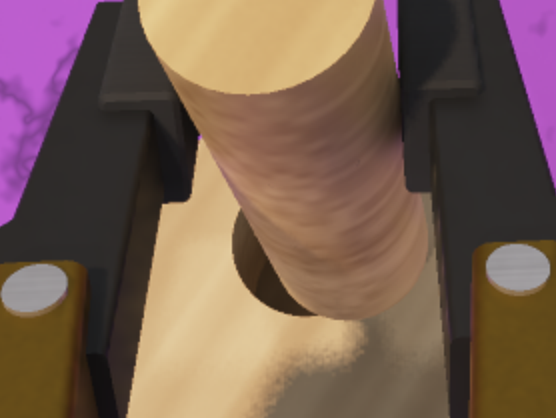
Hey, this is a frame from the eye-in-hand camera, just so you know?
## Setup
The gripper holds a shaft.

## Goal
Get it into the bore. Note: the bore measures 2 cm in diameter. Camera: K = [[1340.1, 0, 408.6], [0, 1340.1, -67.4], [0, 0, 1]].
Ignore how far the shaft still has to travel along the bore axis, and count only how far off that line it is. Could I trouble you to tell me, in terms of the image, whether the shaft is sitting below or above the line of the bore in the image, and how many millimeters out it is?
Below, 3.3 mm
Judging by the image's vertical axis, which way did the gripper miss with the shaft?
Down
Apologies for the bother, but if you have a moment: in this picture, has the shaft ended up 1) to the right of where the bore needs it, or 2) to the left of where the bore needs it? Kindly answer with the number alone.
1
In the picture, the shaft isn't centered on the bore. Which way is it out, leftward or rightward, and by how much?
Rightward, 6.0 mm
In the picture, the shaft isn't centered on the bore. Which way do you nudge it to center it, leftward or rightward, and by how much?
Leftward, 6.0 mm
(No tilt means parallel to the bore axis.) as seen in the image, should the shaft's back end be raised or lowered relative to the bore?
it should be lowered.
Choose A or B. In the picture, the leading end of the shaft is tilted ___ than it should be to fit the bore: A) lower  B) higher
A
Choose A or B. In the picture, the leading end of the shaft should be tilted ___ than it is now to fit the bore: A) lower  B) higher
B
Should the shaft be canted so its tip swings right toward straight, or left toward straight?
Left
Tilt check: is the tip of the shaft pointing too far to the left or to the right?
right
